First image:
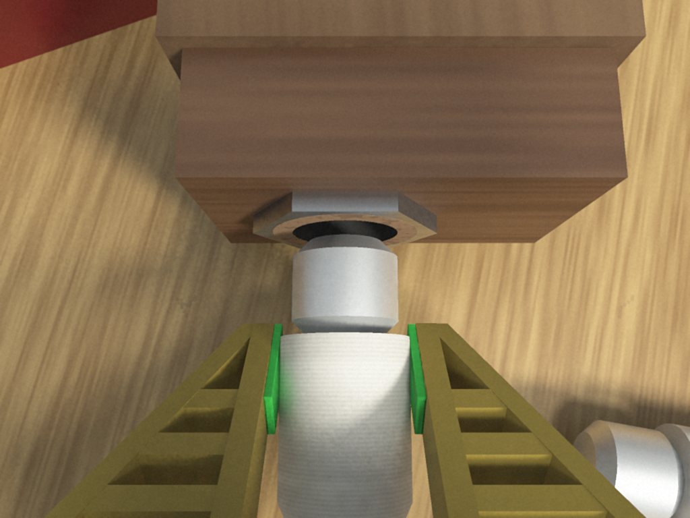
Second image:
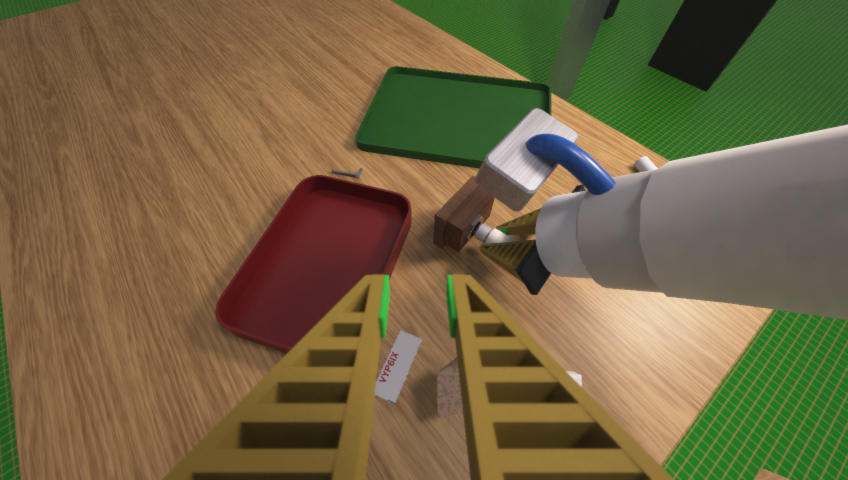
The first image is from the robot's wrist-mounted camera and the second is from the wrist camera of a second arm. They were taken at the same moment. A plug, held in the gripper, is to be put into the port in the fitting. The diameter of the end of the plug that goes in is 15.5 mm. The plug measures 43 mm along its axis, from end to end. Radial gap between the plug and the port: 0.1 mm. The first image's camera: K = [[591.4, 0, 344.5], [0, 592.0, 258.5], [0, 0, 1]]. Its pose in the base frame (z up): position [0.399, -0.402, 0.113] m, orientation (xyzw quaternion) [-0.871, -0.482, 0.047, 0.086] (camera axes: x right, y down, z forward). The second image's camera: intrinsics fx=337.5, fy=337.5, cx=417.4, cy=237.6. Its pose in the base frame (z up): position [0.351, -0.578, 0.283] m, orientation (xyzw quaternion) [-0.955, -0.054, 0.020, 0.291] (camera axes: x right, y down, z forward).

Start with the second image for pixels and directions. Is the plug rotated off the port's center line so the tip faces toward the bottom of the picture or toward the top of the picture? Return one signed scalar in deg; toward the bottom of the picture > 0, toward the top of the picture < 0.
0

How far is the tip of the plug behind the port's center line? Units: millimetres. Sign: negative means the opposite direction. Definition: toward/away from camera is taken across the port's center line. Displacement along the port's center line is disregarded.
0.0

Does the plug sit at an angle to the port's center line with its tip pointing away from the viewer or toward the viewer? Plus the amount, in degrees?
0 degrees
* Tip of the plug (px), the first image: (345, 243)
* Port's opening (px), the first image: (345, 233)
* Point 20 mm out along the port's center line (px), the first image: (345, 369)
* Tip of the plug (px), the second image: (477, 229)
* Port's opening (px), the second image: (475, 228)
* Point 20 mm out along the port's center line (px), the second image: (494, 239)
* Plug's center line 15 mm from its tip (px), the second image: (491, 237)
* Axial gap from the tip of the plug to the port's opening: 1.5 mm
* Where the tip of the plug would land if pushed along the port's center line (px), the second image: (475, 228)
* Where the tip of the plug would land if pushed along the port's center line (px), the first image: (345, 233)

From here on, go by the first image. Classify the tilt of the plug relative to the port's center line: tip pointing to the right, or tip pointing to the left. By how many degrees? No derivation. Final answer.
0 degrees
